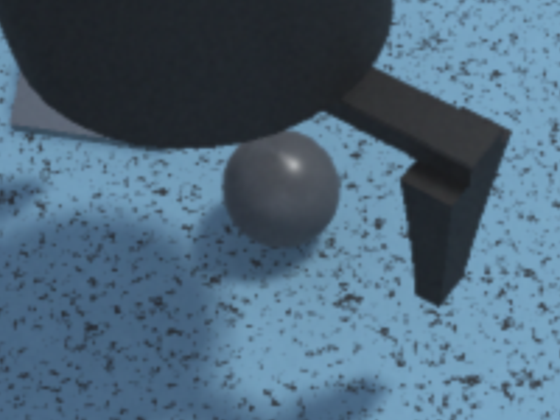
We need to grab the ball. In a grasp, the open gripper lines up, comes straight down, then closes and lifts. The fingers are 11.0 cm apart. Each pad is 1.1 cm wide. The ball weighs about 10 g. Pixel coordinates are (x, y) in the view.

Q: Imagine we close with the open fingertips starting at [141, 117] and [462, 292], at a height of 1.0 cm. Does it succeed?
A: Yes
